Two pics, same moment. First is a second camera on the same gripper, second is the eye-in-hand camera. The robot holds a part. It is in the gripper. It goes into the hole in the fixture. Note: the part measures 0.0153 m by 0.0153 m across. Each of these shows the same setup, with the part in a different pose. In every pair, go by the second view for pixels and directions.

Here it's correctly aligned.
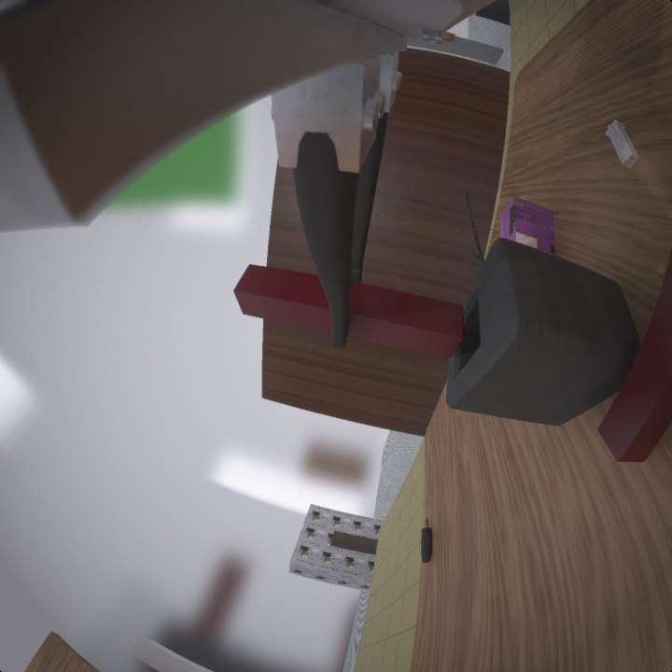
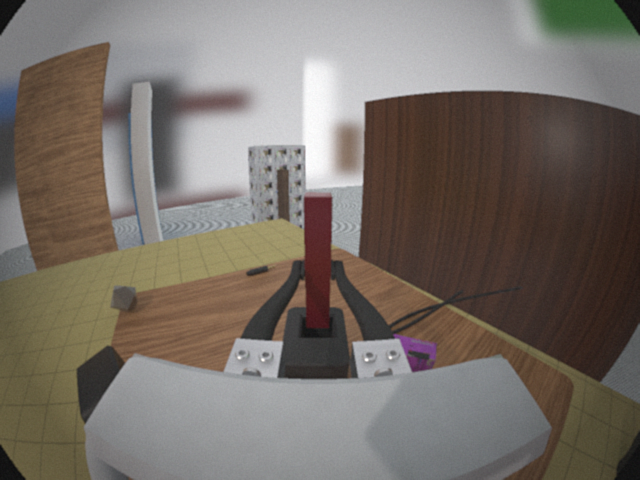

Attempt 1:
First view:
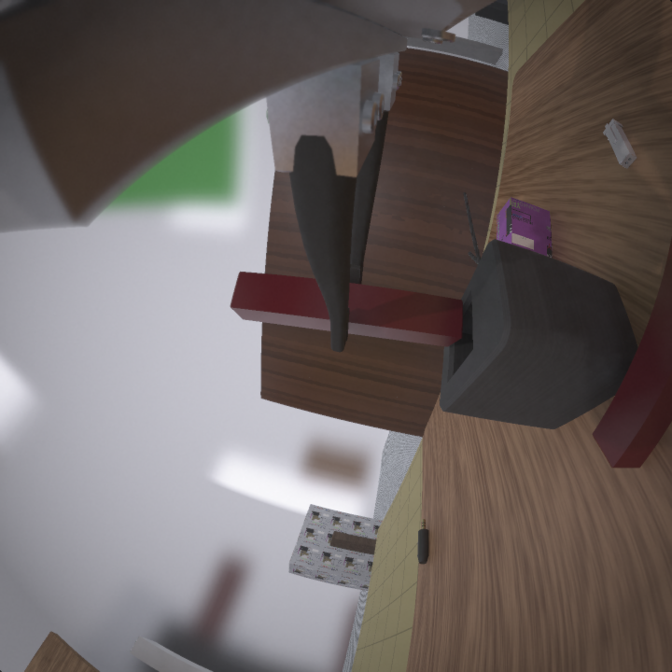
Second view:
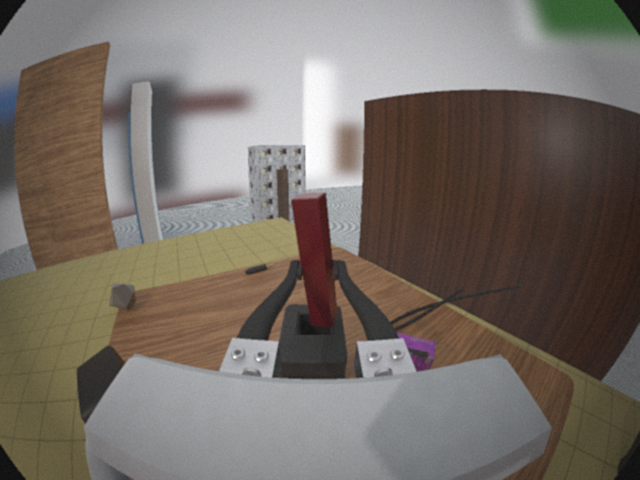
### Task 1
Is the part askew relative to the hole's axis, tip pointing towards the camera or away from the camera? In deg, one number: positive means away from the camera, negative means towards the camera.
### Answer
2
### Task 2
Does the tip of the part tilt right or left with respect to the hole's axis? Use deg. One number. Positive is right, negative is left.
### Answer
6
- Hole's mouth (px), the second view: (315, 322)
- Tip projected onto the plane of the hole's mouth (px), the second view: (324, 321)
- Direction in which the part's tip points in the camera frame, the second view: [0.11, 0.92, 0.38]

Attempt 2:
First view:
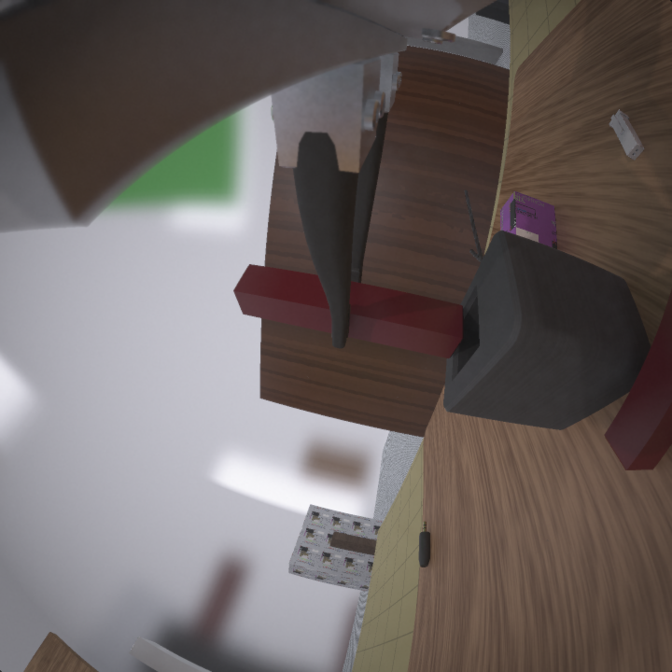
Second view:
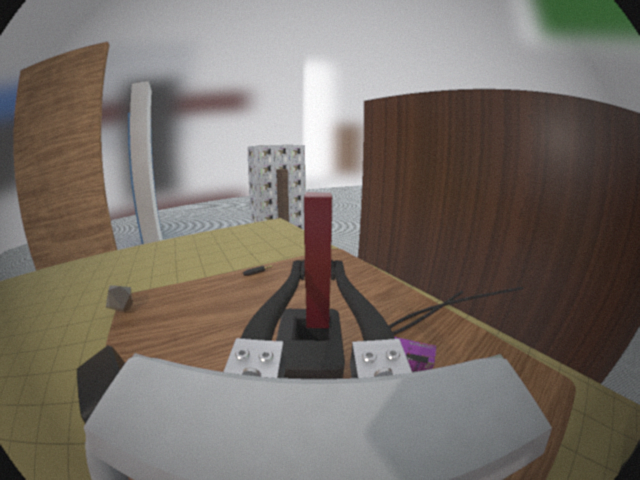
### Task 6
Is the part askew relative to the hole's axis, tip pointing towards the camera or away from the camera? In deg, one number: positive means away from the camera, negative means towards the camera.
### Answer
0
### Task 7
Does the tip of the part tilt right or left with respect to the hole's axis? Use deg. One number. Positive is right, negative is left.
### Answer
0
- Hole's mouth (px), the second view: (312, 327)
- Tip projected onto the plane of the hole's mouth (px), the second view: (317, 322)
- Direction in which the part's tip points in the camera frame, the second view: [-0.01, 0.94, 0.35]

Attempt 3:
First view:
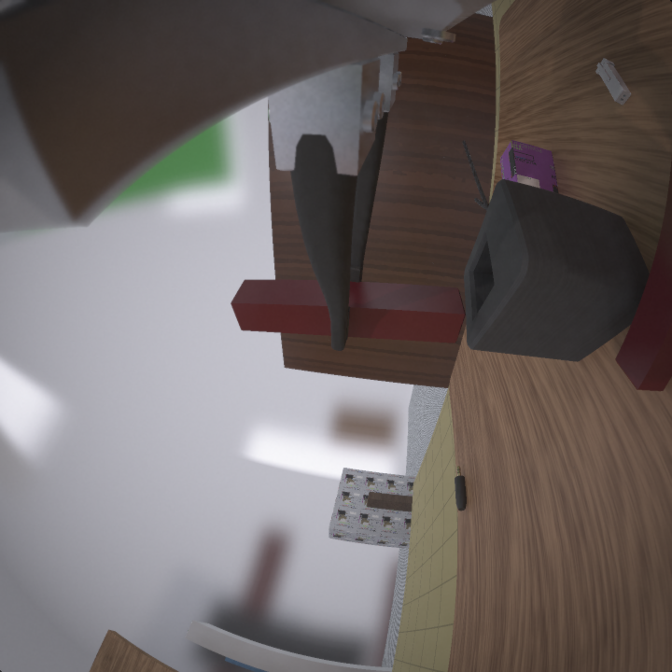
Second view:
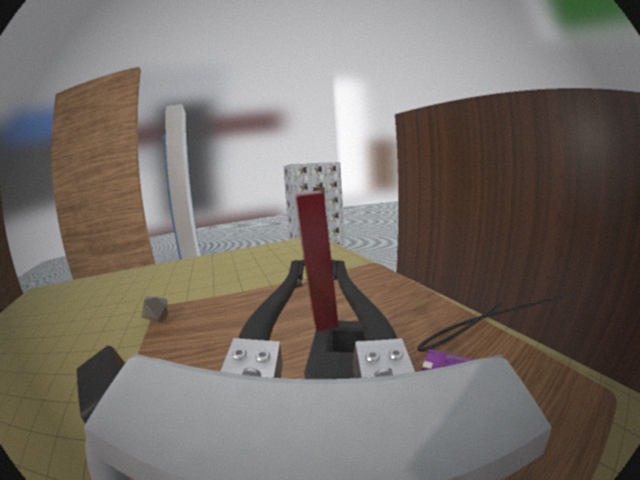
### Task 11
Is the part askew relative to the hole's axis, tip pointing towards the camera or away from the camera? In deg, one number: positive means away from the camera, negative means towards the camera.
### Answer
0
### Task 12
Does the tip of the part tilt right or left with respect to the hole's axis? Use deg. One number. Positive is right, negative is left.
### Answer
3
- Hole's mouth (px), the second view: (347, 339)
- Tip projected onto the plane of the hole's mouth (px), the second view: (326, 332)
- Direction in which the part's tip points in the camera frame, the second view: [0.12, 0.96, 0.27]
